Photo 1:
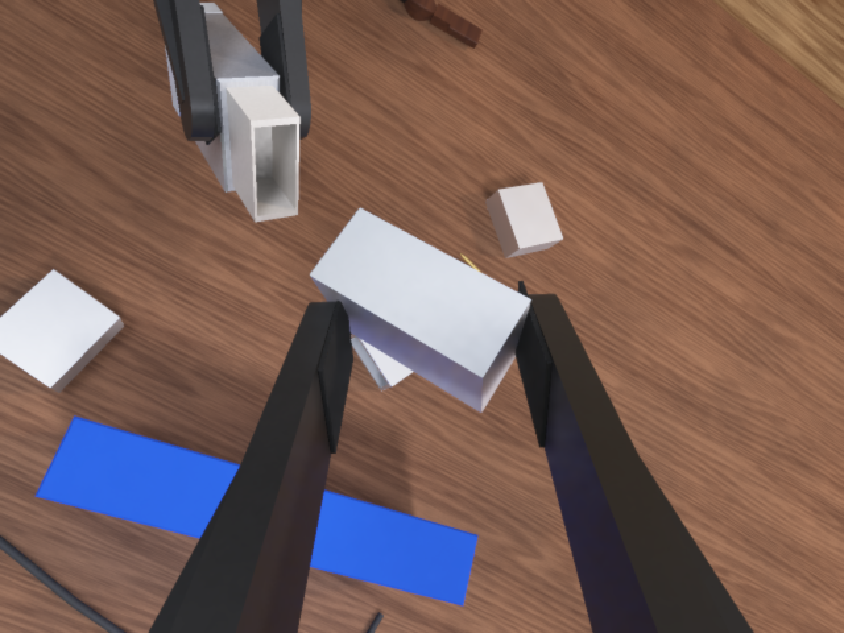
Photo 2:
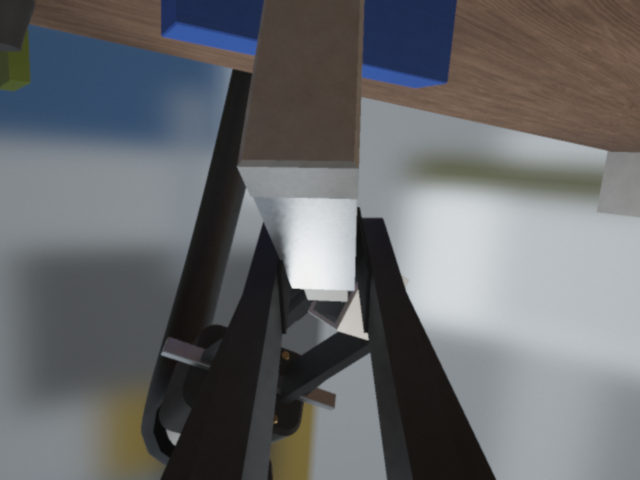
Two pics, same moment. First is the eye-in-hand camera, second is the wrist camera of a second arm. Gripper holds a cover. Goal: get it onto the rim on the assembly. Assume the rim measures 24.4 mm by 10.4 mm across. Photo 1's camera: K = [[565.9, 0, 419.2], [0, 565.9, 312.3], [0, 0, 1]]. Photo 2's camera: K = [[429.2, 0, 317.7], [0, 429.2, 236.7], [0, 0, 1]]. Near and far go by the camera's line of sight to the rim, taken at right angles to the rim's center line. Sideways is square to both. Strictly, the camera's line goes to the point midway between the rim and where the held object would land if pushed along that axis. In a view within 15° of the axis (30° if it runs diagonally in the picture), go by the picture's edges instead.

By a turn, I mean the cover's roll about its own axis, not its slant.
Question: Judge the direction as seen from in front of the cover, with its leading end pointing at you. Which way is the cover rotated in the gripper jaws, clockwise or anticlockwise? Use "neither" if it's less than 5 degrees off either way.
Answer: clockwise

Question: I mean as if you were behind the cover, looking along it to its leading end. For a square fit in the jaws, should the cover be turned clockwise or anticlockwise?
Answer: clockwise

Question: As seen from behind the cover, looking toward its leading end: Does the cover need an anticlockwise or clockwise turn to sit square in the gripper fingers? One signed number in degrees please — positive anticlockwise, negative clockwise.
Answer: -6

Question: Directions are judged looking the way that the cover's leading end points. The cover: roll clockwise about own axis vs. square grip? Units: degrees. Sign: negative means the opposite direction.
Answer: -6
